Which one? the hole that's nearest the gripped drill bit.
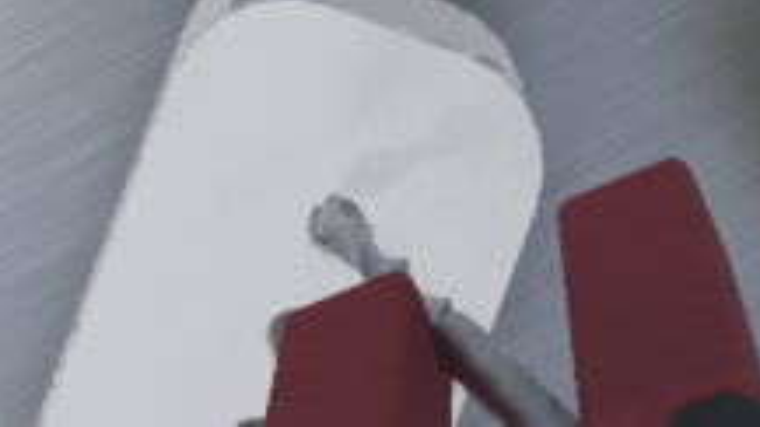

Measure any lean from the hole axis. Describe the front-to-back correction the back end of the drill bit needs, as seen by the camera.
Leaning away from the camera
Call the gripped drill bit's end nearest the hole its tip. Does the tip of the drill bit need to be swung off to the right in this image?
Yes.
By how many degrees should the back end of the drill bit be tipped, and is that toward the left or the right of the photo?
16°, toward the left.
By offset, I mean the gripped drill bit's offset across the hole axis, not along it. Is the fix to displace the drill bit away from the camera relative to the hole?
Yes
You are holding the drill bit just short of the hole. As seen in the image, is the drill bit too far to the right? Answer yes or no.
No
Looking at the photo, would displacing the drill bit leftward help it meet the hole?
No
